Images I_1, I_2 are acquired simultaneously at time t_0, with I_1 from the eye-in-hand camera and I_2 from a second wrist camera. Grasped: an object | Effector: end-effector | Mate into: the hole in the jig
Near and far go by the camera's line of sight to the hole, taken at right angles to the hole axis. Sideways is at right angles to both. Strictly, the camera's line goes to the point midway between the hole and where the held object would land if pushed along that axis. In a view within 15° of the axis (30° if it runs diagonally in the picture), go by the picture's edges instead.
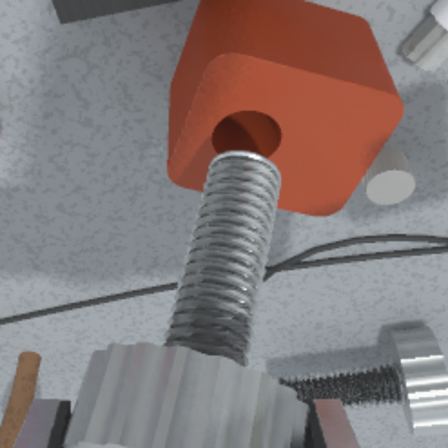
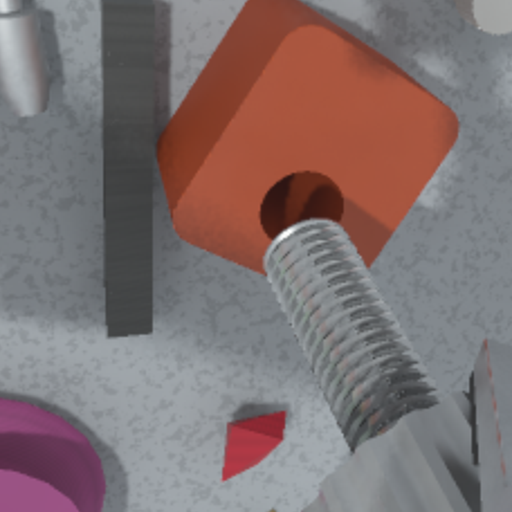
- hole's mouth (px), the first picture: (246, 138)
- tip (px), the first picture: (245, 171)
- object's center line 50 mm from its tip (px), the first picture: (205, 350)
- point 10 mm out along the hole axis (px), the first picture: (249, 161)
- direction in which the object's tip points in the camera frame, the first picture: [0.23, -0.77, 0.60]
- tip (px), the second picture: (304, 250)
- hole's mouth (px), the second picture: (302, 210)
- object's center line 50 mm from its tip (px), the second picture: (404, 436)
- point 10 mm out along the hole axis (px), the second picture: (313, 228)
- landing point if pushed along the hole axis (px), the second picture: (286, 214)
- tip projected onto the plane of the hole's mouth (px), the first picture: (241, 128)

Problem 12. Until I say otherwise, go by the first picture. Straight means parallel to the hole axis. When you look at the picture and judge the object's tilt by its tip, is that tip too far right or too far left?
The tip is too far right.

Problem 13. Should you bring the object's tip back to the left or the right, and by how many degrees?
The left, 15°

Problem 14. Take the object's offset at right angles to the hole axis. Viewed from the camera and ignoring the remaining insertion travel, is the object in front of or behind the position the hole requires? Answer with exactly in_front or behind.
in_front

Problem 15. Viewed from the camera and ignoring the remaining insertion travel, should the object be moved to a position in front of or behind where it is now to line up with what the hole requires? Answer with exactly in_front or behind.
behind

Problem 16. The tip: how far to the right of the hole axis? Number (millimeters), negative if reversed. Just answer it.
-1.2

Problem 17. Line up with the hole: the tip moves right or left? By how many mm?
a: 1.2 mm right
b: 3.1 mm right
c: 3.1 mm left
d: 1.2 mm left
a

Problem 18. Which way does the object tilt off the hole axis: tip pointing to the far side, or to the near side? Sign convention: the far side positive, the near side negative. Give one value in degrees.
-10

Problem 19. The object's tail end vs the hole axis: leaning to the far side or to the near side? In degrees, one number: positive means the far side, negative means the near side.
10

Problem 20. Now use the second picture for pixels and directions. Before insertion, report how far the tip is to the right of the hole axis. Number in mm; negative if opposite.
-3.9

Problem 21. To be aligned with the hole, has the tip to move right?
yes
